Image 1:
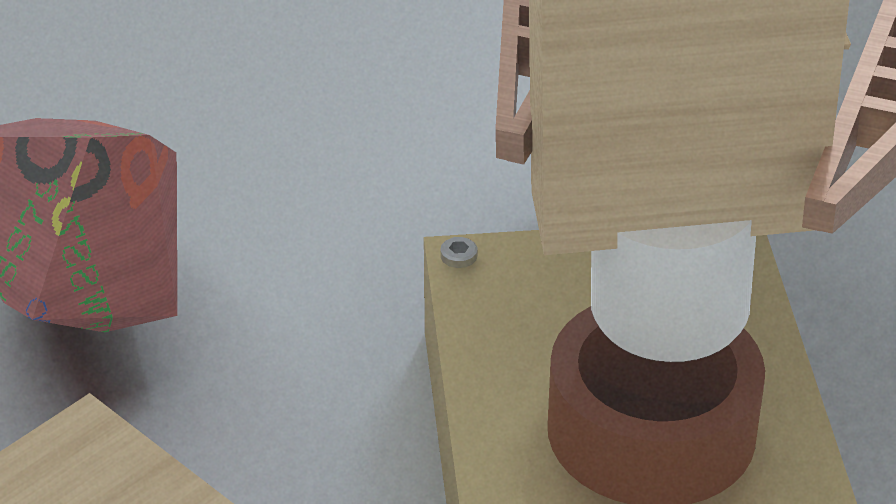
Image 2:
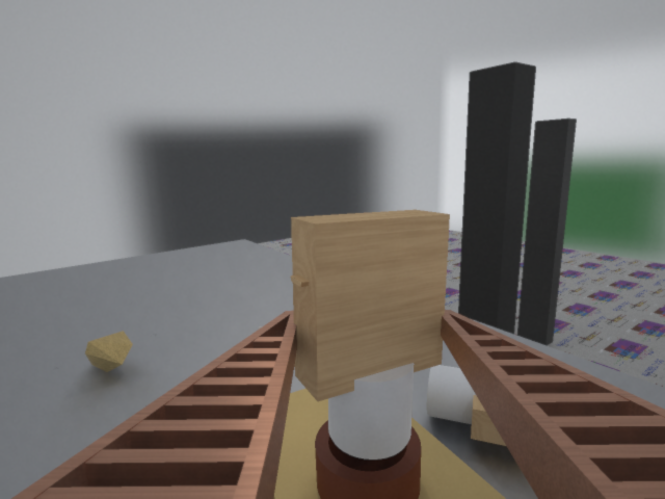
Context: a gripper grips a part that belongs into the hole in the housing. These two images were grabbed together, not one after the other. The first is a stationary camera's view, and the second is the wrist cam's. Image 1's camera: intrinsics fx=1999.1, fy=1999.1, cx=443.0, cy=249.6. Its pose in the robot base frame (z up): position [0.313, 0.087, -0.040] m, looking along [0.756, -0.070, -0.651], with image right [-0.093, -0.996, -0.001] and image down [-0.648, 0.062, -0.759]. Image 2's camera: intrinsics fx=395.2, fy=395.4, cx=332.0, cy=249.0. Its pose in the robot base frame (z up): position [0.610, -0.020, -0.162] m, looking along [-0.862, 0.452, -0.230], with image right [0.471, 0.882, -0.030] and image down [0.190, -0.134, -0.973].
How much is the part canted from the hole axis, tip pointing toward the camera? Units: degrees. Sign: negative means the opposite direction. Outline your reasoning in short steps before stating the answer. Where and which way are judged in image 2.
If it were straight, the part would be seen about 52° from end-on
It's seen about 54° from end-on
Its upper end leans 54 - 52 = 2° away from the camera, so its tip points toward the camera
Answer: 2
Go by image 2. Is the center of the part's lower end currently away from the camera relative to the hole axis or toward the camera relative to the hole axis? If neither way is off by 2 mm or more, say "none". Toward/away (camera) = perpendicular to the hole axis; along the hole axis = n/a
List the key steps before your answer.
Image 2: tip at (369, 431), hole at (367, 441)
Image 1: tip at (669, 308), hole at (657, 364)
Let g be the gap along the axis, d the offset away from image 2's camera, and s the offset to the right in image 2
s ≈ 0.6 mm
In image 2 it looks 2.5 mm out along the axis: 0.78 g + 0.63 d = 2.5
In image 1 it looks 8.4 mm out along the axis: 0.72 g - 0.65 d + 0.22 s = 8.4
Solving: g = 7.1 mm, d = -4.8 mm
Answer: toward
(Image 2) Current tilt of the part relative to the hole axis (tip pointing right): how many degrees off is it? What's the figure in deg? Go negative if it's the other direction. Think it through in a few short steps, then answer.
Tip at (369, 431)
50 mm back along its center line: (372, 261)
If it were straight, that would be at (367, 262)
The difference has a component of 4.6 px right
At about 3.88 px/mm, that's 4.6 / 3.88 = 1.2 mm
Its upper end leans asin(1.2 / 50) = 1° that way, so its tip points left
Answer: -1
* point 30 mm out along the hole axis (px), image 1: (672, 208)
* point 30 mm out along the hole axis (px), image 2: (366, 350)
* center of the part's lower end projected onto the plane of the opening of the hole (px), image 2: (369, 452)
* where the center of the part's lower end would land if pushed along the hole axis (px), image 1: (666, 343)
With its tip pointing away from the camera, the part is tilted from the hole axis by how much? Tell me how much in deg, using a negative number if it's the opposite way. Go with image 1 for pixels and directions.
1
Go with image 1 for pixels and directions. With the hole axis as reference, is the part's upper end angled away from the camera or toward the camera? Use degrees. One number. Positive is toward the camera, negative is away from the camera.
1
